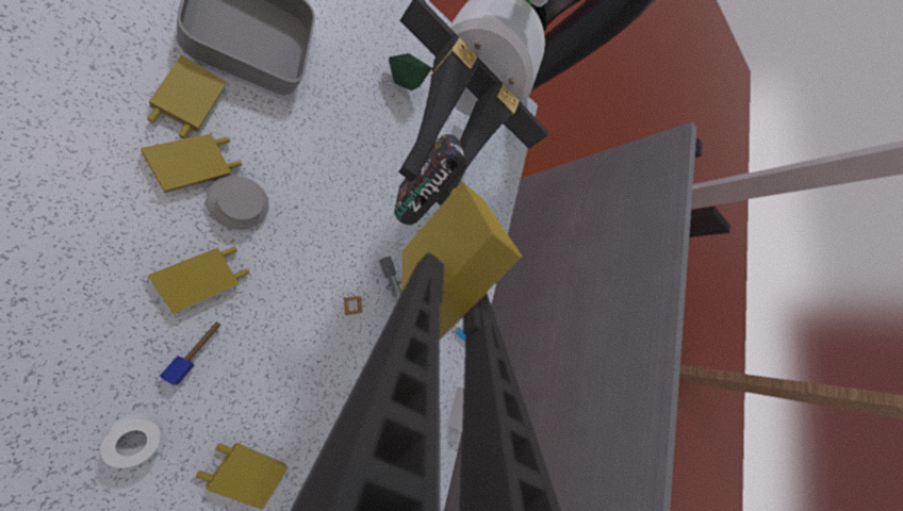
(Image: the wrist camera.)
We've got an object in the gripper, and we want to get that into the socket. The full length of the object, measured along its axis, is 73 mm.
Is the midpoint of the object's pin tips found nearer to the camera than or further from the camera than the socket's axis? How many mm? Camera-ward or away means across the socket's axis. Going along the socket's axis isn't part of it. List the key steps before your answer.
Tip at (439,214), socket at (435,183)
Gap along the axis ≈ 29.4 mm
Pushed straight in, it lands at (438,191)
Its miss has a component of 8.1 px further from the camera
Scale that way ≈ 1.78 px/mm
Offset = 8.1 / 1.78 = 4.6 mm
=> further, 4.6 mm

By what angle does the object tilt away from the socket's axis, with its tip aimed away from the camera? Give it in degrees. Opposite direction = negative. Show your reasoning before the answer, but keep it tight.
Tip at (439,214)
50 mm back along its center line: (451,260)
If it were straight, that would be at (442,272)
The difference has a component of 11.1 px nearer to the camera
At about 2.39 px/mm, that's 11.1 / 2.39 = 4.6 mm
Its rear end leans asin(4.6 / 50) = 5° that way, so its tip points further from the camera
=> 5

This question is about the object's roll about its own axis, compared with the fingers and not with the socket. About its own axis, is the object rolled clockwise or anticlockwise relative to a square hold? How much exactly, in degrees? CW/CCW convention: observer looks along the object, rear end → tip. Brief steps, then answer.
Across its tip, its midline runs from (418,238) to (460,189)
Square in the fingers, that would run from (418,238) to (460,189)
So it's rolled about 0°
=> 0°

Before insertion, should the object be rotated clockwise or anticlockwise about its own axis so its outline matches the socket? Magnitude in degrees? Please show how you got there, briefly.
Across its tip, its midline runs from (418,238) to (460,189)
Matched to the socket, that would run from (418,238) to (460,189)
So it's rolled about 0°
=> 0°

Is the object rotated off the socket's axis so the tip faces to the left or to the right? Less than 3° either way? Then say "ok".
left

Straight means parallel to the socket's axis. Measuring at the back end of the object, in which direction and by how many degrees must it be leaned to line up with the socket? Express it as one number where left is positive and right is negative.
+4°
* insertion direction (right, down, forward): [-0.06, -0.51, 0.86]
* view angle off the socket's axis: 20°
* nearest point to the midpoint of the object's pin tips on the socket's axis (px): (436,205)
